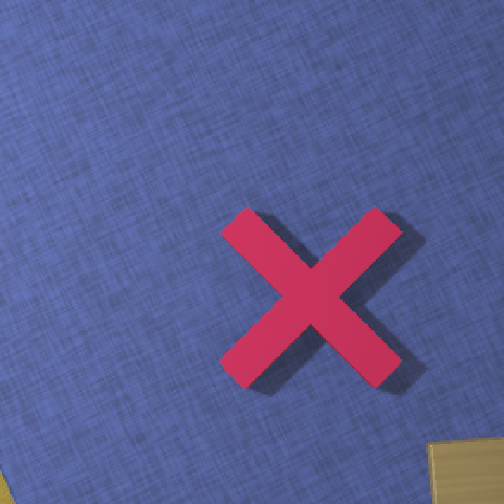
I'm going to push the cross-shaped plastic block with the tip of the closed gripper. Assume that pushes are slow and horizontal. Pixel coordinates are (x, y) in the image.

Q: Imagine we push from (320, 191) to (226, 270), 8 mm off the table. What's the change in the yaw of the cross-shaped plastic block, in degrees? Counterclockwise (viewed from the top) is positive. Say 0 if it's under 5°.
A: 35
